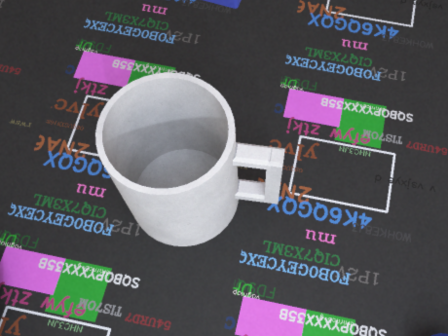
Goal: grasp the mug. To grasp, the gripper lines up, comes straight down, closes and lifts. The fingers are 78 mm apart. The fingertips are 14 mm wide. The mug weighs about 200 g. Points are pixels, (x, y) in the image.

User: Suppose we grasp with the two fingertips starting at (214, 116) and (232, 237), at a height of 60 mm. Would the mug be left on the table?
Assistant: Yes
